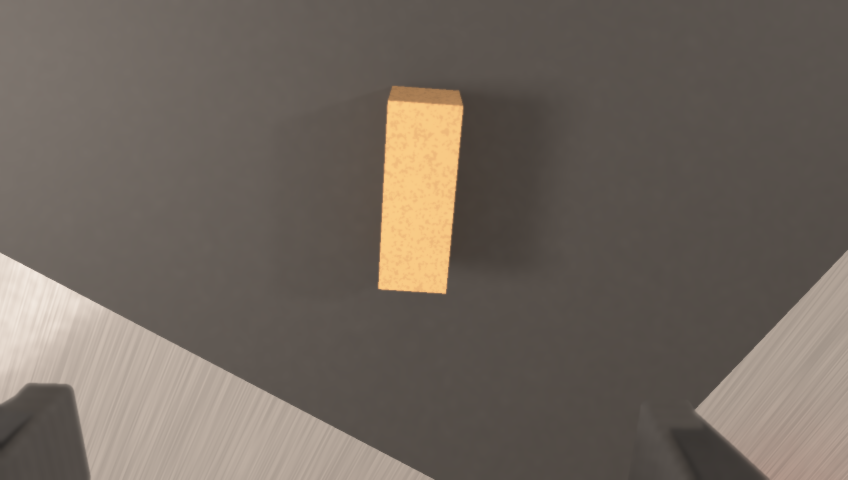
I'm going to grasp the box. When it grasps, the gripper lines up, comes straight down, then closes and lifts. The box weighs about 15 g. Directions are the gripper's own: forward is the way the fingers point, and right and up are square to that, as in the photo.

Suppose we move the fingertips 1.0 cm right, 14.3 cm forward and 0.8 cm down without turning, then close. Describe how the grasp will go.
It's held firmly, and lifts cleanly.

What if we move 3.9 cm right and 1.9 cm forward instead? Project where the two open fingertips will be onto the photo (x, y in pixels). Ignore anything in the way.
(322, 378) and (799, 390)
